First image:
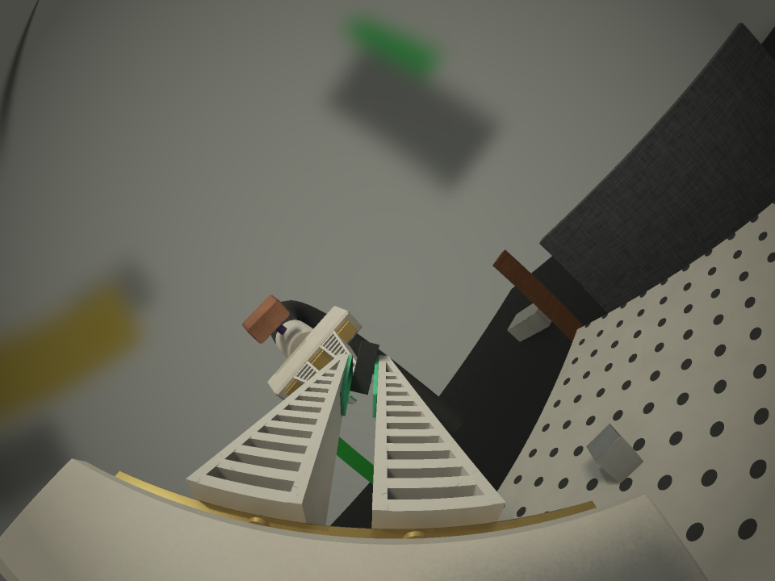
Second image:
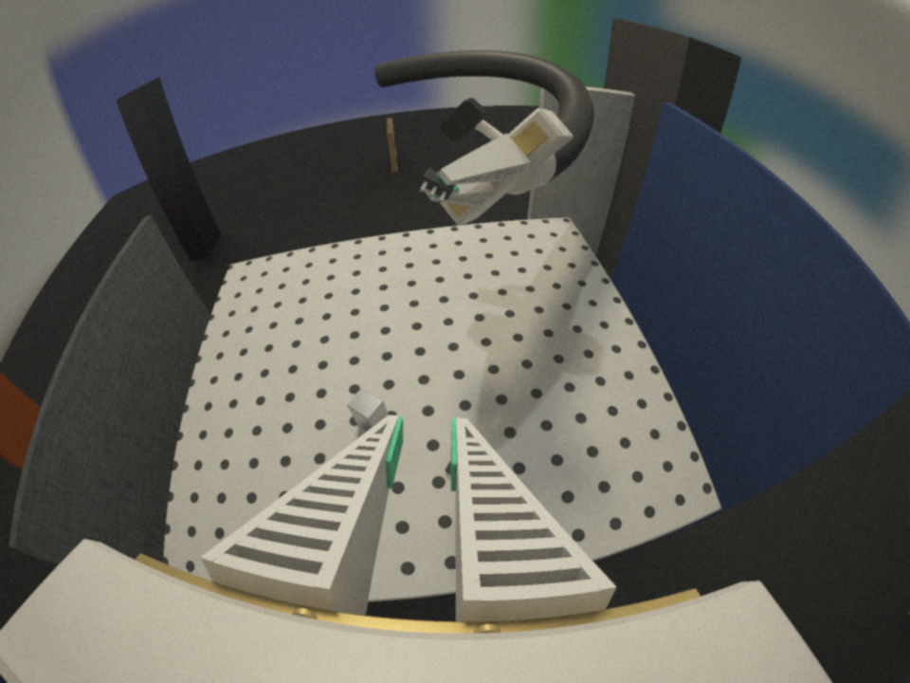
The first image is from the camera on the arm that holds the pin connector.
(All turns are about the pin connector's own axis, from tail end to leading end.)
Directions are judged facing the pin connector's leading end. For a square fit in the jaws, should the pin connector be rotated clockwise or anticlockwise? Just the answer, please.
Clockwise
